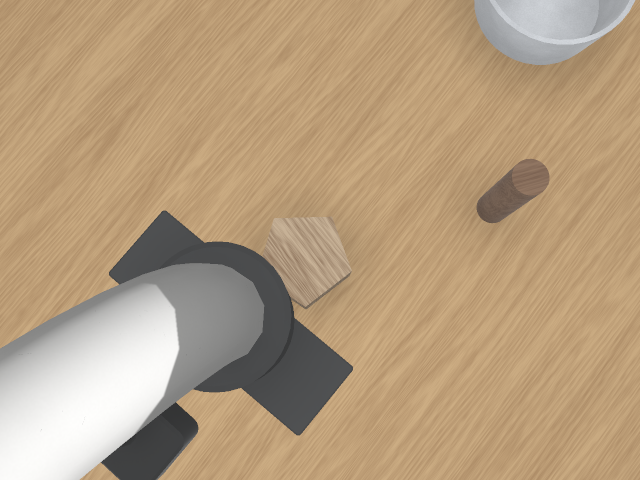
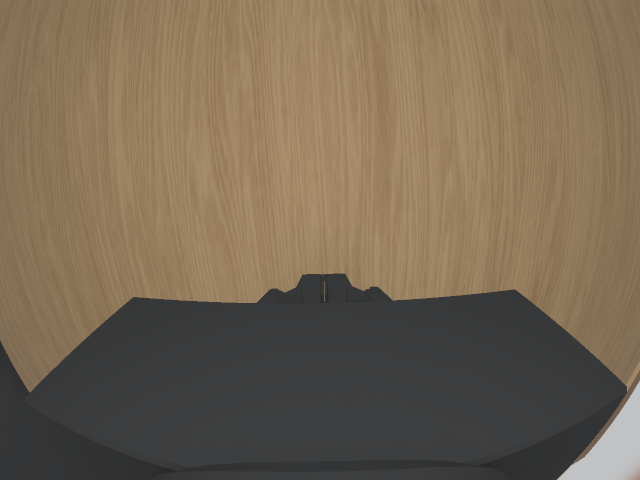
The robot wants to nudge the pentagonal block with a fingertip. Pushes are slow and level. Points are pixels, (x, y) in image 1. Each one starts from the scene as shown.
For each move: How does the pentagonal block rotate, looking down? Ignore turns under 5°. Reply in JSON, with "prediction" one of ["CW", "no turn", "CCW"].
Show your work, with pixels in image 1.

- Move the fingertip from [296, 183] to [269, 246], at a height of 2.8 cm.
Center of mass: [304, 260]
Looking along the push, its line passes 2.6 cm right of the center of mass.
Pushing on the right turns it counterclockwise.
Answer: {"prediction": "CCW"}

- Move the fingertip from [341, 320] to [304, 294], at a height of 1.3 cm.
Center of mass: [304, 260]
Looking along the push, its line passes 2.0 cm left of the center of mass.
Pushing on the left turns it clockwise.
Answer: {"prediction": "CW"}
